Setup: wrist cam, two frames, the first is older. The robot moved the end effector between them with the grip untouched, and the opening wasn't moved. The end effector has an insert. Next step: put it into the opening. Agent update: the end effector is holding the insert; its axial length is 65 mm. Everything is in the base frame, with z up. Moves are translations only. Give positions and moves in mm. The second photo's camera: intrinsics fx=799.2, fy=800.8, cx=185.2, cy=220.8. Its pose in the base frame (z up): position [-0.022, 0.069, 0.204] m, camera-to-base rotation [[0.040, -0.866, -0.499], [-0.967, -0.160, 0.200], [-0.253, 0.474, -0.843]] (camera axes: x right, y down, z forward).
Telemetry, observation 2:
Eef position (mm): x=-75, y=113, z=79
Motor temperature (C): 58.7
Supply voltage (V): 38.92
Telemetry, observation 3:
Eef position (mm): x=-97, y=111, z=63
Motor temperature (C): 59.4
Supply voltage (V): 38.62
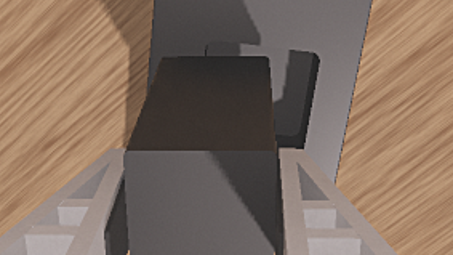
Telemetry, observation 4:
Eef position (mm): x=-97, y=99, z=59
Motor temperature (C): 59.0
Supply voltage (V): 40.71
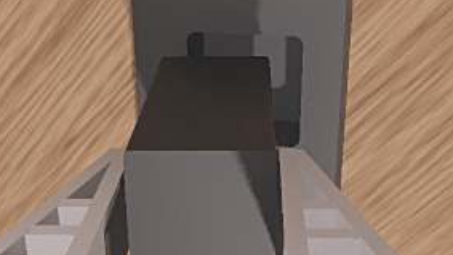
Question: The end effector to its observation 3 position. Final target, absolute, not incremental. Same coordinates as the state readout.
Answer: x=-97, y=111, z=63
